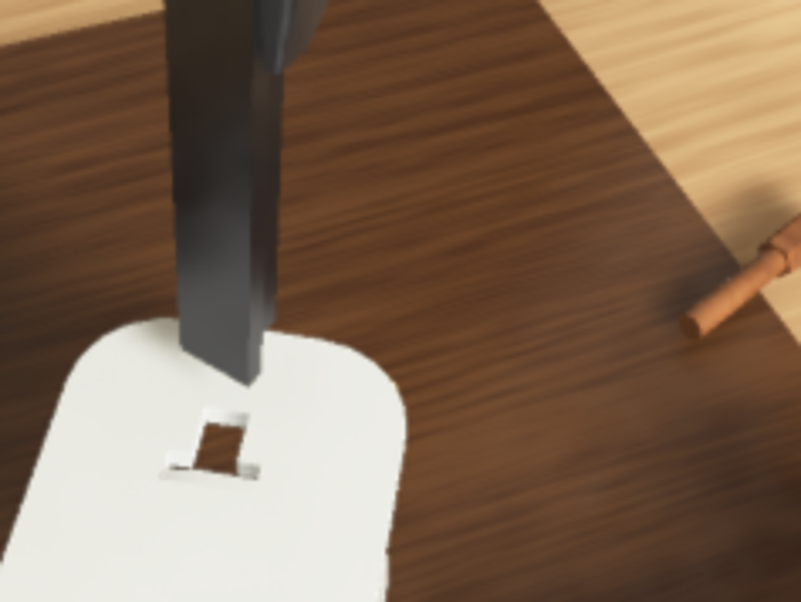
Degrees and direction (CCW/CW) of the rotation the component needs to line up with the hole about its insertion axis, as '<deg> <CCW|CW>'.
23 CCW

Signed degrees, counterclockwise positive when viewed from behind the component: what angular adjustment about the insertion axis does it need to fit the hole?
+23

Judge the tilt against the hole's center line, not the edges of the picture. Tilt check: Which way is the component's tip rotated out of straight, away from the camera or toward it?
The tip is rotated 6° away from the camera.

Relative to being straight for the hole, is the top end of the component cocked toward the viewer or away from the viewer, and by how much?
Toward the viewer, 6°

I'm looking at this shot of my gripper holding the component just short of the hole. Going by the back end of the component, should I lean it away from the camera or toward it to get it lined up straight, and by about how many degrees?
Away from the camera, 6°

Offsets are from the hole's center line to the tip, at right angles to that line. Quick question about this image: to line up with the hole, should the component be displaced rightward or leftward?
It should be displaced leftward.

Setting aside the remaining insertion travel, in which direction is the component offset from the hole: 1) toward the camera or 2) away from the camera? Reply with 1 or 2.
2

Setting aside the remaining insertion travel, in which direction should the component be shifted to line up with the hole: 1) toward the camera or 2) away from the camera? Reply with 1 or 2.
1
